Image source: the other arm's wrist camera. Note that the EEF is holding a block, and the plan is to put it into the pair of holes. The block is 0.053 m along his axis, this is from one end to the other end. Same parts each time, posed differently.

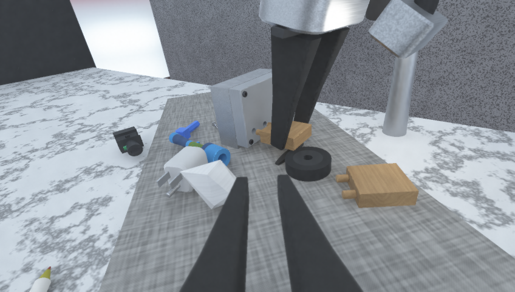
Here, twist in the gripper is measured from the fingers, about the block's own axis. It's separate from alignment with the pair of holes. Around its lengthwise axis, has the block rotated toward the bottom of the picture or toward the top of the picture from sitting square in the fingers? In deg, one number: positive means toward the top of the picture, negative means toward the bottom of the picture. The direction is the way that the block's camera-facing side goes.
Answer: 0

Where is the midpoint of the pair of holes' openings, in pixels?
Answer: [259, 127]

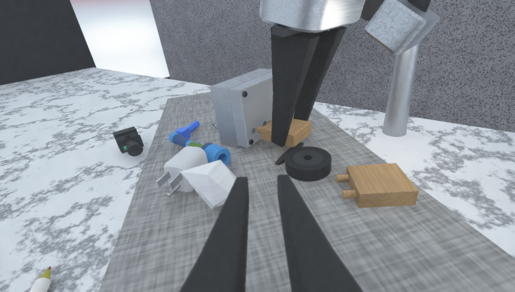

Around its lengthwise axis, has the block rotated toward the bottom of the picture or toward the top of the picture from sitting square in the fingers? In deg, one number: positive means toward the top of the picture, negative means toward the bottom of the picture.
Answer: 0

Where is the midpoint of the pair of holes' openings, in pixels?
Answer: [259, 127]

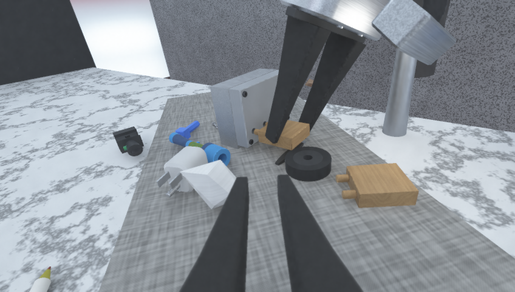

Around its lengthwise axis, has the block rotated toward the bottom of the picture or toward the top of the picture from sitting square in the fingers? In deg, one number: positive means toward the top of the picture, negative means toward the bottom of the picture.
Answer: -17

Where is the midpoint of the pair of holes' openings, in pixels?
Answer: [259, 127]

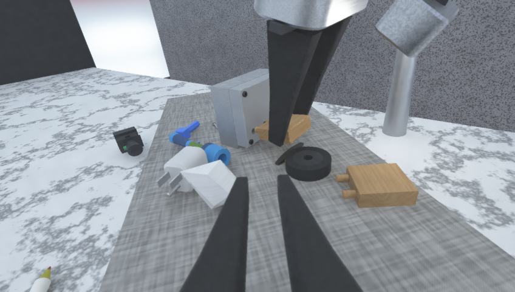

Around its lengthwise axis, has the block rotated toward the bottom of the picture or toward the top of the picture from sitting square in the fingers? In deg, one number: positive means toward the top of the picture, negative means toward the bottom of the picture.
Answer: 1

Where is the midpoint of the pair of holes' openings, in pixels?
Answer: [259, 127]
